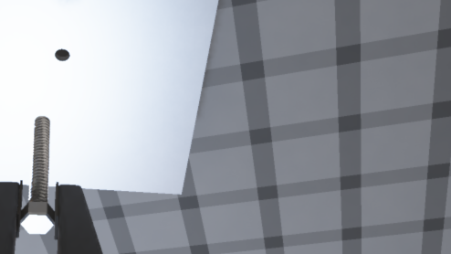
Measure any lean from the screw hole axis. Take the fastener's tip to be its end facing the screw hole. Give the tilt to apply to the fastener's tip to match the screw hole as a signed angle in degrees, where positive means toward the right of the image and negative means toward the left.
+3°
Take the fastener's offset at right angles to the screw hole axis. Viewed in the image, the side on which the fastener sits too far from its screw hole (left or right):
Left
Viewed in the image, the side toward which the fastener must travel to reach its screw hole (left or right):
Right
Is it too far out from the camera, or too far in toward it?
Too far out from the camera, 2 mm.
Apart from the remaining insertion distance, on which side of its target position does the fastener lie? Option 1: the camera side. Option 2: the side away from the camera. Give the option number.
2
